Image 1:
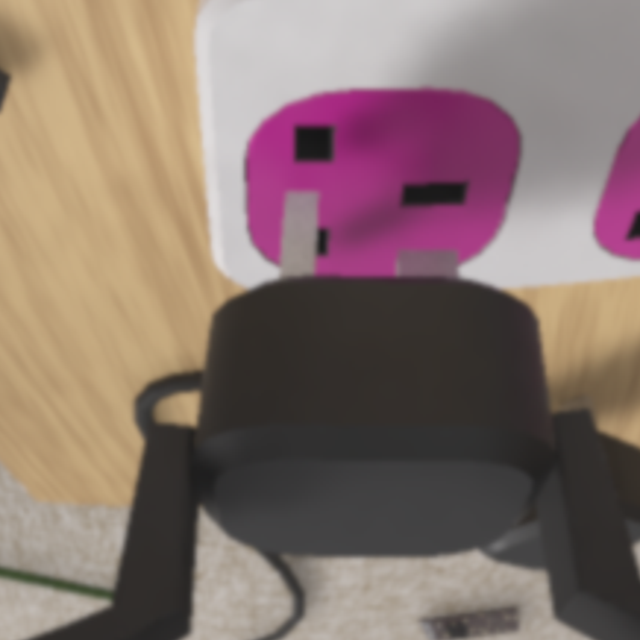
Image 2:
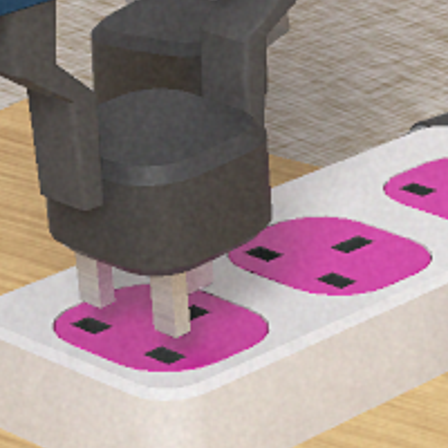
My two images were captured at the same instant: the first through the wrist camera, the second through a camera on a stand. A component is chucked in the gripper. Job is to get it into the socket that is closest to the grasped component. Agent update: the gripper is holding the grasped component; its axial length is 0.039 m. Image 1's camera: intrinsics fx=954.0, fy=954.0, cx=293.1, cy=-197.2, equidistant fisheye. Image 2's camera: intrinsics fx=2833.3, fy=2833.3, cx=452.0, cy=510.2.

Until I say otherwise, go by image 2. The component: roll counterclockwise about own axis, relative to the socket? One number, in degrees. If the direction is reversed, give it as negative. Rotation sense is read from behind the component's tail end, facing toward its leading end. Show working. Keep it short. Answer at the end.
Across its leading end, its midline runs from x=127, y=320 to x=207, y=281
Matched to the socket, that would run from x=127, y=320 to x=207, y=281
So it's rolled about 0°
Final answer: 0
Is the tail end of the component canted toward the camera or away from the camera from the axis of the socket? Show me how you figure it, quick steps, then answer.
Leading end at x=168, y=300
30 mm back along its center line: x=156, y=166
If it were straight, that would be at x=162, y=164
The difference has a component of 2.1 px toward the camera
At about 1.81 px/mm, that's 2.1 / 1.81 = 1.2 mm
Its tail end leans asin(1.2 / 30) = 2° that way, so its leading end points away from the camera
Final answer: toward
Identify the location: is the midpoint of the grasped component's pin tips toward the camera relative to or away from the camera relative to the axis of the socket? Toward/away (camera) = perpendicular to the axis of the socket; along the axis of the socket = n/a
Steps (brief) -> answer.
Image 2: leading end at x=168, y=300, socket at x=161, y=326
Image 1: leading end at x=371, y=255, socket at x=380, y=196
Let g be the gap along the axis, d the offset away from image 2's camera, and s the offset to the right in image 2
s ≈ 1.7 mm
In image 2 it looks 5.1 mm out along the axis: 0.91 g + 0.41 d = 5.1
In image 1 it looks -2.0 mm across the axis (right is positive): 0.76 d + 0.64 s = -2.0
Solving: g = 7.4 mm, d = -4.1 mm
Final answer: toward
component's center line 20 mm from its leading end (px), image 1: x=371, y=380
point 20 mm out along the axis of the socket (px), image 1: x=391, y=314
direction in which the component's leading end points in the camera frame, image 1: [0.05, -0.46, 0.89]
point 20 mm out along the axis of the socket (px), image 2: x=157, y=237
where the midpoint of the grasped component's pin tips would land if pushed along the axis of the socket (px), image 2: x=169, y=333
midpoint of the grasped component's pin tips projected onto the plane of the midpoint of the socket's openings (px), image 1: x=368, y=213
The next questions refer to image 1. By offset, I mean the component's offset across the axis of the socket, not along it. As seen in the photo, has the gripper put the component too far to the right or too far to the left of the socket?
It has put it too far to the left.
